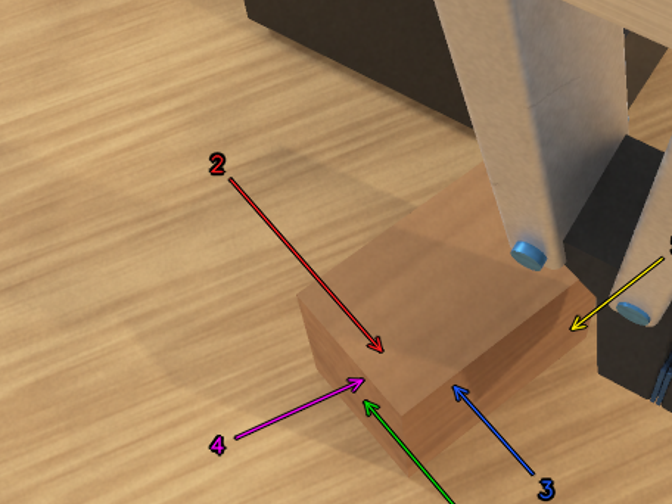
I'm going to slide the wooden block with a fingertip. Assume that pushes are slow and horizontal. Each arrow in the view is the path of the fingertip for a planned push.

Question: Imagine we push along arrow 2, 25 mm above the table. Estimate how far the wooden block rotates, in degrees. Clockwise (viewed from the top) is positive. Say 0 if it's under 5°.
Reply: -45
